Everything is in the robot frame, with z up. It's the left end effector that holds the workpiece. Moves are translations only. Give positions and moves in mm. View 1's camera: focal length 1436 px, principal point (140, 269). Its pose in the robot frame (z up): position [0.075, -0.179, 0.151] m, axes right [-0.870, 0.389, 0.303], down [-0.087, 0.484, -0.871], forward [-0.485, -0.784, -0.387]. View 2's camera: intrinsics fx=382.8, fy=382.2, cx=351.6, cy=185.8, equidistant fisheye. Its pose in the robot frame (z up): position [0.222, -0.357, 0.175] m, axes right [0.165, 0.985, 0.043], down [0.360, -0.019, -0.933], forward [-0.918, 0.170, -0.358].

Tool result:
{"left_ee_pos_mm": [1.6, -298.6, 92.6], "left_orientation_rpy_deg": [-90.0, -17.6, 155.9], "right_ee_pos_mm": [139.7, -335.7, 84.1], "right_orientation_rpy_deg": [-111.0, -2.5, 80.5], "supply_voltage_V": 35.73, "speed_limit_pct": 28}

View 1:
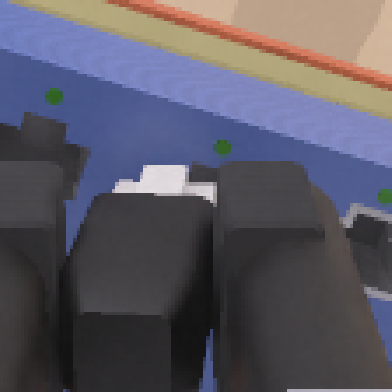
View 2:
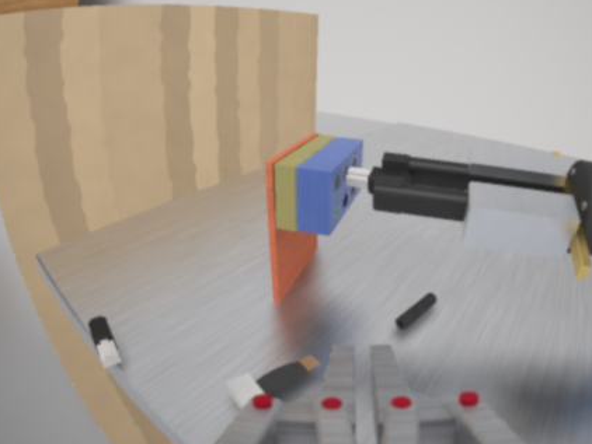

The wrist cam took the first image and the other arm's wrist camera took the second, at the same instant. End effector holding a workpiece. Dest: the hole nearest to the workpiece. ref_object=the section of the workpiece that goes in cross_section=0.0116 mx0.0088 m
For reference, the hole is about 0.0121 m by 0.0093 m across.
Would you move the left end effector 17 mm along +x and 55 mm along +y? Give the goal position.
[18.6, -243.6, 92.6]
